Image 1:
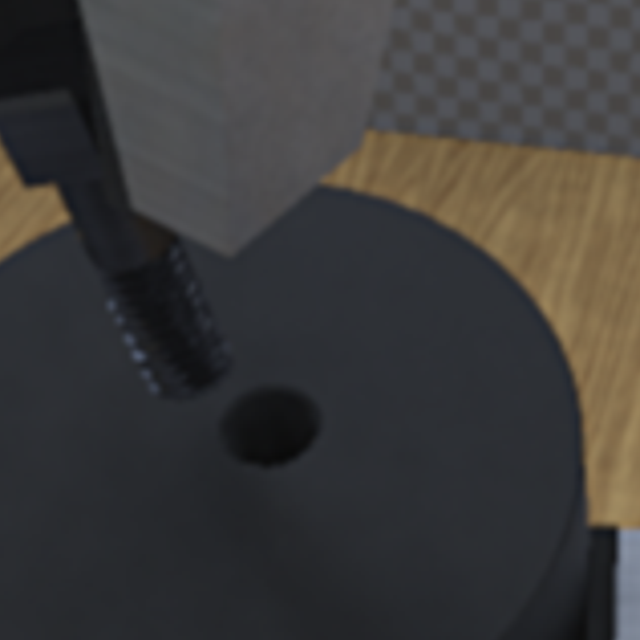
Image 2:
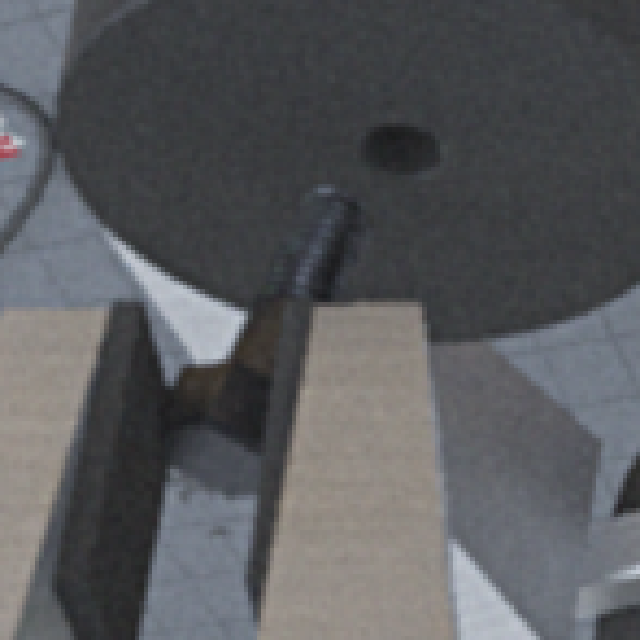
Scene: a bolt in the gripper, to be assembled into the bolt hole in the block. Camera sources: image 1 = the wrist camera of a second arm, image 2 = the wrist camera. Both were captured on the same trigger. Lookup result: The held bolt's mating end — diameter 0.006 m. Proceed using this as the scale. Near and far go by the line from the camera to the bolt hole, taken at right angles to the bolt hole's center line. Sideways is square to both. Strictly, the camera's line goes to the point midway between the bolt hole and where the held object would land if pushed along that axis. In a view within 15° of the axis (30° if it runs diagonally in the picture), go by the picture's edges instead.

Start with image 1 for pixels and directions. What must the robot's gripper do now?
Swing the bolt's rear end 5.5 deg right and 15.3 deg closer to the camera, pivoting on its tip. Move the bolt 3.9 mm right and 2.6 mm closer to the camera. Then push it straight in.
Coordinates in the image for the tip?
[193, 374]
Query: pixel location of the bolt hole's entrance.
[270, 426]
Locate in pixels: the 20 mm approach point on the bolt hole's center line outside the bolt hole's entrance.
[212, 232]
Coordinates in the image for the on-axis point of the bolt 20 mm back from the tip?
[76, 123]
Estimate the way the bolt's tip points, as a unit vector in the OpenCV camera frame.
[0.18, 0.66, 0.73]
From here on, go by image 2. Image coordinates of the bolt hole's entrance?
[400, 153]
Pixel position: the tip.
[341, 211]
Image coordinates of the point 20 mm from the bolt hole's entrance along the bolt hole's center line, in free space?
[379, 373]
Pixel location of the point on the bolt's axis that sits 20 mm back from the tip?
[241, 414]
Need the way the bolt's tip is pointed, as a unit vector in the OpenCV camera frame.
[0.28, -0.80, 0.53]
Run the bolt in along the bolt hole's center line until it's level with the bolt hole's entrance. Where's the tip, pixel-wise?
[346, 163]
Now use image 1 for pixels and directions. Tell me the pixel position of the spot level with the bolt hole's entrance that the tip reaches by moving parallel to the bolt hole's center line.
[207, 414]
